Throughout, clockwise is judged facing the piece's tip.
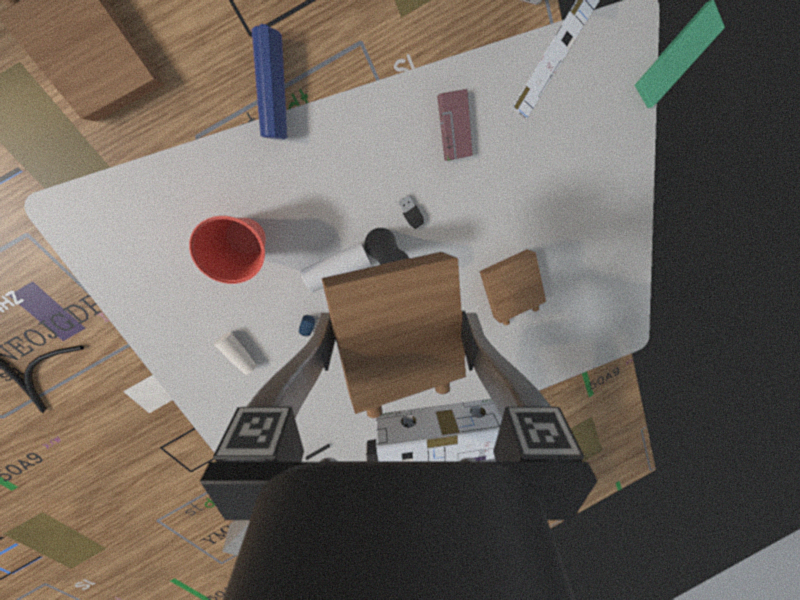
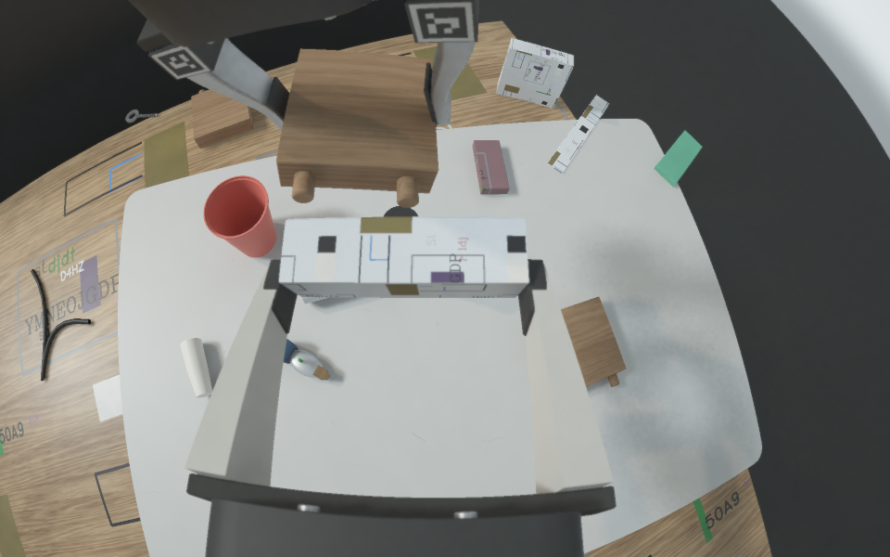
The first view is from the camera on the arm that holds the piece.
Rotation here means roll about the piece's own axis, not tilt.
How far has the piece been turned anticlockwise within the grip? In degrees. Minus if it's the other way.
-19
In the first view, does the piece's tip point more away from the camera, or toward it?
away
